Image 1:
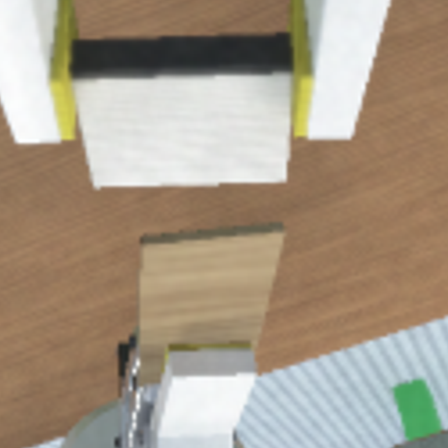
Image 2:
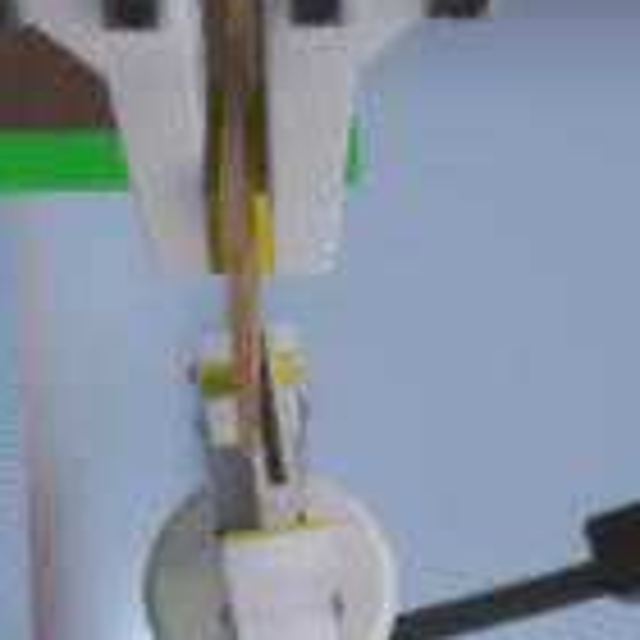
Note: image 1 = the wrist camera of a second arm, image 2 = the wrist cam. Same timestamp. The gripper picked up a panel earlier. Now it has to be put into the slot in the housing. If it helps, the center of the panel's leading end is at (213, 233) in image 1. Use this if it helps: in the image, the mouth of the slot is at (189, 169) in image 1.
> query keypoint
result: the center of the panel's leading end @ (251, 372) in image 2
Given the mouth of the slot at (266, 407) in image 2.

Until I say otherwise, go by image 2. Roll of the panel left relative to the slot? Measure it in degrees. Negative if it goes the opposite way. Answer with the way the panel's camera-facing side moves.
+9
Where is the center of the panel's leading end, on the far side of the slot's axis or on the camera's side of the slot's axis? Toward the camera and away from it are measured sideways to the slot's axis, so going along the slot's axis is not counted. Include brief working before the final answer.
Image 2: tip at (251, 372), slot at (266, 407)
Image 1: tip at (213, 233), slot at (189, 169)
Let g be the gap along the axis, d the offset away from image 2's camera, and s the offset to the right in image 2
s ≈ -2.5 mm
In image 2 it looks 6.3 mm out along the axis: 0.4 g + 0.92 d + 0.01 s = 6.3
In image 1 it looks 14.5 mm out along the axis: 0.65 g + 0.04 d + 0.76 s = 14.5
Solving: g = 25.5 mm, d = -4.2 mm
Final answer: camera's side
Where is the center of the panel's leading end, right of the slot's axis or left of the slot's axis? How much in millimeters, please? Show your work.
Tip at (251, 372), slot at (266, 407)
Gap along the axis ≈ 25.6 mm
Pushed straight in, it lands at (254, 428)
Its miss has a component of 12.4 px left
Scale that way ≈ 5.0 px/mm
Offset = 12.4 / 5.0 = 2.5 mm
Final answer: left, 2.5 mm
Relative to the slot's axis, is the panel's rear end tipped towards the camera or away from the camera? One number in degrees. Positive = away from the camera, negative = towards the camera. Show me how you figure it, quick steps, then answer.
Tip at (251, 372)
50 mm back along its center line: (240, 184)
If it were straight, that would be at (241, 214)
The difference has a component of 31.5 px away from the camera
At about 6.2 px/mm, that's 31.5 / 6.2 = 5.1 mm
Its rear end leans asin(5.1 / 50) = 6° that way, so its tip points towards the camera
Final answer: +6
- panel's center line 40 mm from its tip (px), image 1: (201, 325)
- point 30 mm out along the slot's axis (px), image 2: (263, 338)
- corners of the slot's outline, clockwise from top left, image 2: (244, 334), (264, 331), (288, 484), (268, 487)
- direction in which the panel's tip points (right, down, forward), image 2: [0.00, 0.45, 0.89]
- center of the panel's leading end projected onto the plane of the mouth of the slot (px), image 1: (210, 157)
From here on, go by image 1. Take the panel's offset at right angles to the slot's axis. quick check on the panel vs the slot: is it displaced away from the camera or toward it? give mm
away from the camera, 2.8 mm
